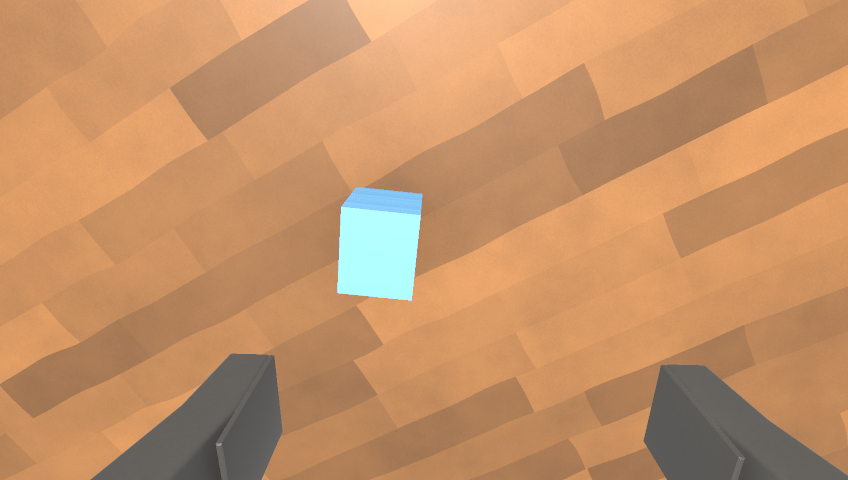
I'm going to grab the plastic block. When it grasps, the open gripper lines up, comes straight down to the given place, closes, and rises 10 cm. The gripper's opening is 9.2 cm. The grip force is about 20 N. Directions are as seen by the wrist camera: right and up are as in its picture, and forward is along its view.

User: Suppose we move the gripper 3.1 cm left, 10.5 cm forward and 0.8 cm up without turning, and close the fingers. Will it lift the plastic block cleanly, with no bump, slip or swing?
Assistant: No

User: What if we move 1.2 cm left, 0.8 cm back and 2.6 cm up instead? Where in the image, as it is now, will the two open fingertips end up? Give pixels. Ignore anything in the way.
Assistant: (214, 295) and (618, 305)

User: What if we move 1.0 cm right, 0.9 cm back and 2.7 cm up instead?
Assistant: (308, 287) and (716, 297)
